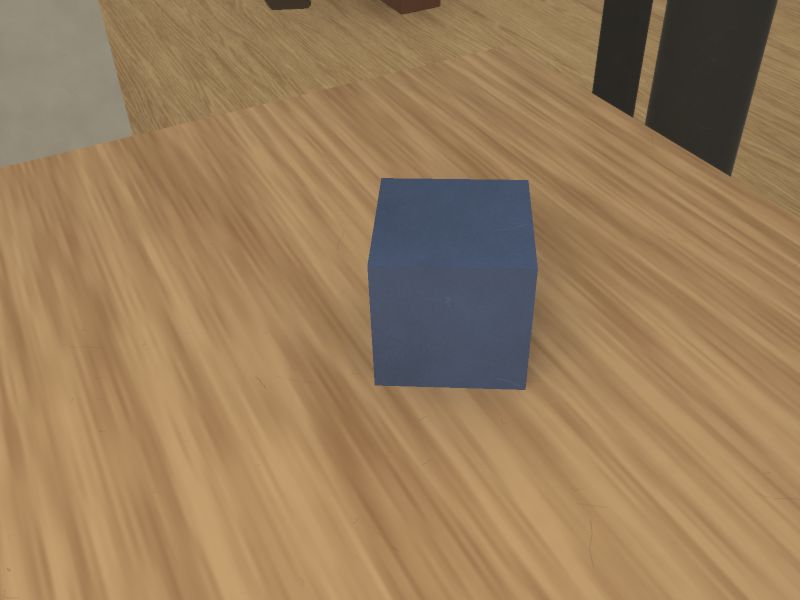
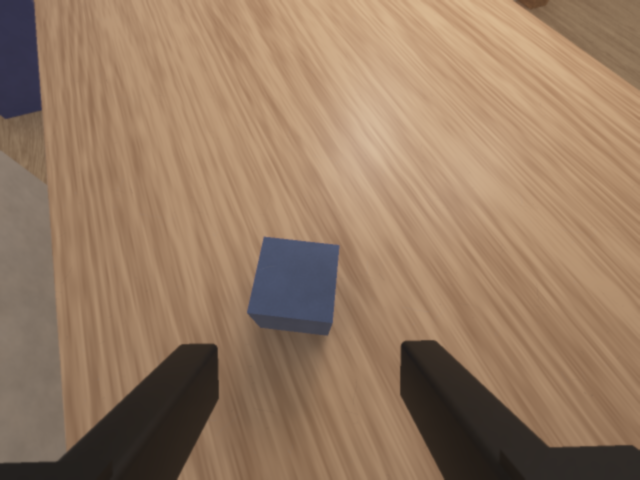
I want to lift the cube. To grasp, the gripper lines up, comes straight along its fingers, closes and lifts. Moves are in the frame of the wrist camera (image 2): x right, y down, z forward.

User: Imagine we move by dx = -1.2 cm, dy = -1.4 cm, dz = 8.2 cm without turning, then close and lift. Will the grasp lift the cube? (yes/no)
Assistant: yes

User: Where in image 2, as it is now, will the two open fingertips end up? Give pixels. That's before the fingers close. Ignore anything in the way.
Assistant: [246, 290] and [345, 289]
